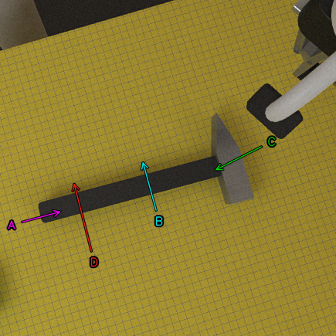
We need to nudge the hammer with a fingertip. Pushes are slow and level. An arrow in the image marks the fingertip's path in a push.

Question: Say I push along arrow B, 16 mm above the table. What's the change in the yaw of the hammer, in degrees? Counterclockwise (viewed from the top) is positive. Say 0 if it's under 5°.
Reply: -26
